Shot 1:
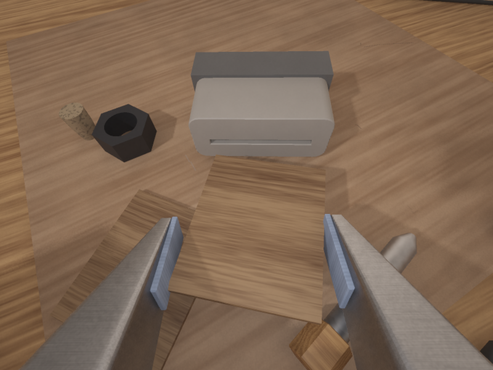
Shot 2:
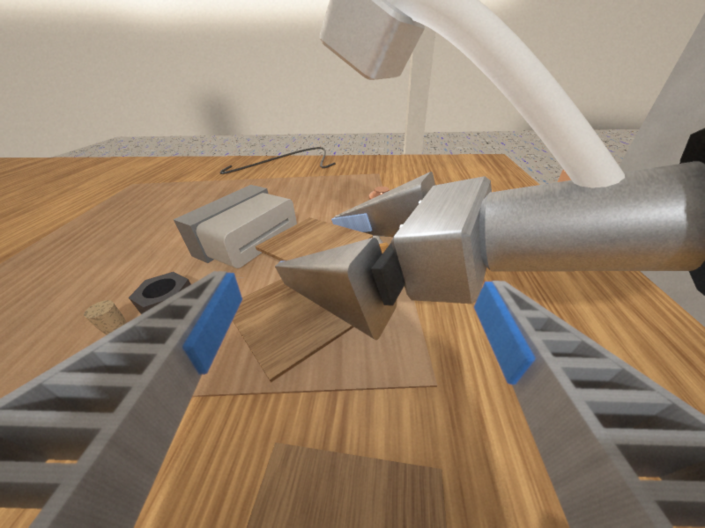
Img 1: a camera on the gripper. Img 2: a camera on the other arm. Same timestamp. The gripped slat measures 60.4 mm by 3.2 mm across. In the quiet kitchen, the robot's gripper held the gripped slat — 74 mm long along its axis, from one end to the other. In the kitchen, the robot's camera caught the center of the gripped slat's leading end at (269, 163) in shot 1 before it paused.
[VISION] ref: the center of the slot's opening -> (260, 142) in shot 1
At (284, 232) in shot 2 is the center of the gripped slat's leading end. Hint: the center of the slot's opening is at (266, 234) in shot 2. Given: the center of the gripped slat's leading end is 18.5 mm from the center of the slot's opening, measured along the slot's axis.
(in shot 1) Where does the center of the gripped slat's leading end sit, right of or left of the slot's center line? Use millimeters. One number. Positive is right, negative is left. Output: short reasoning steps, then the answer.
Leading end at (269, 163), slot at (260, 142)
Gap along the axis ≈ 18.5 mm
Pushed straight in, it lands at (268, 137)
Its miss has a component of 8.3 px right
Scale that way ≈ 1.68 px/mm
Offset = 8.3 / 1.68 = 4.9 mm
Answer: 4.9

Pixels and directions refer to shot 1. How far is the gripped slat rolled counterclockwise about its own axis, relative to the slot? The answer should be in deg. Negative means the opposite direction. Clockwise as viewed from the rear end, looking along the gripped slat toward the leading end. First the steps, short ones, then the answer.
Across its leading end, its midline runs from (216, 156) to (325, 171)
Matched to the slot, that would run from (216, 156) to (325, 171)
So it's rolled about 0°
Answer: 0

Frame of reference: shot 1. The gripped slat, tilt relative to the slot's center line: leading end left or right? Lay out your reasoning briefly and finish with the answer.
Leading end at (269, 163)
50 mm back along its center line: (252, 248)
If it were straight, that would be at (270, 254)
The difference has a component of 17.9 px left
At about 2.25 px/mm, that's 17.9 / 2.25 = 8.0 mm
Its rear end leans asin(8.0 / 50) = 9° that way, so its leading end points right
Answer: Right

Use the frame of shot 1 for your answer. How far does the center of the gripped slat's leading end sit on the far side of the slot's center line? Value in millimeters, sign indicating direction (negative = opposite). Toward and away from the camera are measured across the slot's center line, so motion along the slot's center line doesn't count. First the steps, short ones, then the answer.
Shot 1: leading end at (269, 163), slot at (260, 142)
Shot 2: leading end at (284, 232), slot at (266, 234)
Let g be the gap along the axis, d the offset away from shot 1's camera, and s the offset to the right in shot 1
s ≈ 4.9 mm
In shot 1 it looks 11.6 mm out along the axis: 0.77 g + 0.64 d - 0.01 s = 11.6
In shot 2 it looks -6.2 mm across the axis (down is positive): 0.73 d - 0.68 s = -6.2
Solving: g = 18.4 mm, d = -3.9 mm
Answer: -3.9

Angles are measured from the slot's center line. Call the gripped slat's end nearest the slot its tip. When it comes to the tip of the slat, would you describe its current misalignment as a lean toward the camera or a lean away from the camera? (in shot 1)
Away

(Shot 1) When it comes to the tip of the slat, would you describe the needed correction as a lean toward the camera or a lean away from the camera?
Toward

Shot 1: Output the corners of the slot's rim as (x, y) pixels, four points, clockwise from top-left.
(210, 139), (312, 140), (310, 144), (210, 143)

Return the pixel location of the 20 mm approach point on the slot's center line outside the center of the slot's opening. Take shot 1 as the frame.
(260, 169)

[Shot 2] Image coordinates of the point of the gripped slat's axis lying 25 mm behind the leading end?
(303, 239)

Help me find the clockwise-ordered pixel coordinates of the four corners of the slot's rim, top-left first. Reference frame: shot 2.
(239, 249), (288, 217), (289, 221), (240, 252)

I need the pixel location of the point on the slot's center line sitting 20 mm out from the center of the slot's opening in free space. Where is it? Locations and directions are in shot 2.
(283, 239)

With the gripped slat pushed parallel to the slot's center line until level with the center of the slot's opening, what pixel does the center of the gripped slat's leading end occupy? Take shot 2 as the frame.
(269, 227)

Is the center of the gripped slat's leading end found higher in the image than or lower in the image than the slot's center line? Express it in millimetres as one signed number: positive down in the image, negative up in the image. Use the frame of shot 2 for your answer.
-6.2
